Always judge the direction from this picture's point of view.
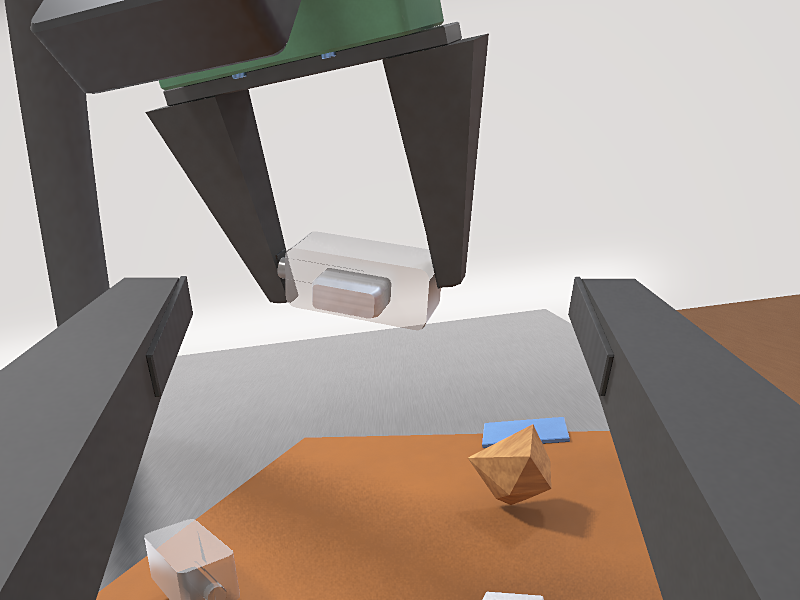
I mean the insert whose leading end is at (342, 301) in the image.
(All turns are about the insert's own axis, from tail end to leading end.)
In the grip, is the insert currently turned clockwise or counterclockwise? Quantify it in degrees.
clockwise, 16°
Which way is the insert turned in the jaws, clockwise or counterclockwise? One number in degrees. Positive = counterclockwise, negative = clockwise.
-16
